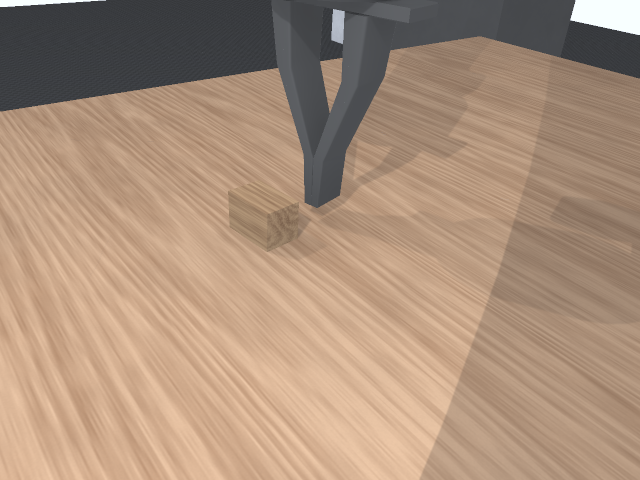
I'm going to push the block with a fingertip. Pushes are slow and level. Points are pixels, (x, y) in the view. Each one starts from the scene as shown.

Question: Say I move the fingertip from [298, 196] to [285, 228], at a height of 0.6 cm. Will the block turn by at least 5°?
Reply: Yes.

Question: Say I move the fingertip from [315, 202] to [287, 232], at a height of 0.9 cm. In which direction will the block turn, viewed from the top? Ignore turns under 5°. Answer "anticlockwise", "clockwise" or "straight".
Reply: clockwise

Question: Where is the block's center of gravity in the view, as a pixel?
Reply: [263, 214]

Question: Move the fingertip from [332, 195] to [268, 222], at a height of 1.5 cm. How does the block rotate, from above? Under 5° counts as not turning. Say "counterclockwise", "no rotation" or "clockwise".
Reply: clockwise

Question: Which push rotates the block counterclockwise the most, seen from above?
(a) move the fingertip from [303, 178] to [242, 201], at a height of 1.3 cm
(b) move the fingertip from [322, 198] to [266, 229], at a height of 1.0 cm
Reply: (a)

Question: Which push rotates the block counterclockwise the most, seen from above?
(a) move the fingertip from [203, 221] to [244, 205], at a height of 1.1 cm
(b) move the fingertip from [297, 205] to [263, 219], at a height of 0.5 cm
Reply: (b)
